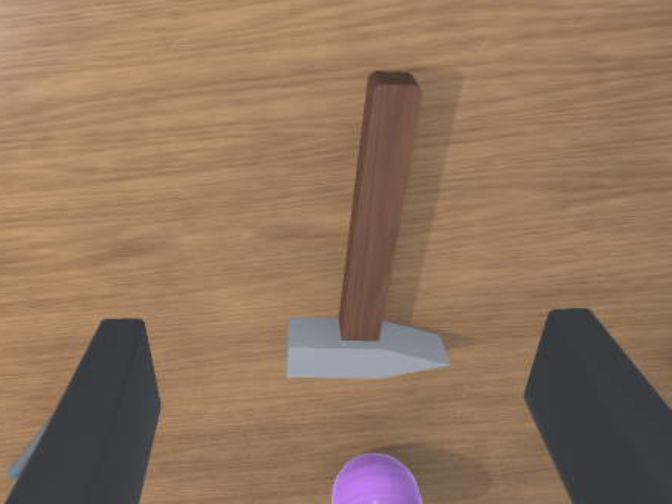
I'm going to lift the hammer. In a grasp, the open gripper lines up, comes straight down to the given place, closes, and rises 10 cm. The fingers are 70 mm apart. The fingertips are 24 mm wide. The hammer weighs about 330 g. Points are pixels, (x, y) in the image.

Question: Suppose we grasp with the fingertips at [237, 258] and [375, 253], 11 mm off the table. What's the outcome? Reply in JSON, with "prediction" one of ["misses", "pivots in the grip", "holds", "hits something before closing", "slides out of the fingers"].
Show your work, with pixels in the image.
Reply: Way in: a finger hits the hammer at [376, 278].
Answer: {"prediction": "hits something before closing"}
